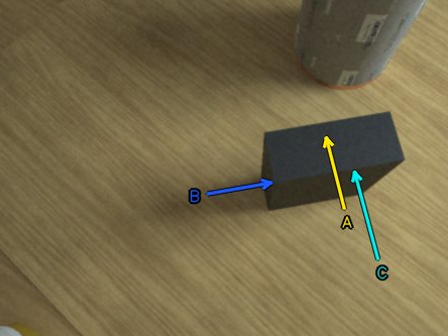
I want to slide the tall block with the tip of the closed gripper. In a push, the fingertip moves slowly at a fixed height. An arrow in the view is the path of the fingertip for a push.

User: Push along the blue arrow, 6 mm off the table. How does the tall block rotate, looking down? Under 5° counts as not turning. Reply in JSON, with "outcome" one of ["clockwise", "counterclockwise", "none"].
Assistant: {"outcome": "none"}
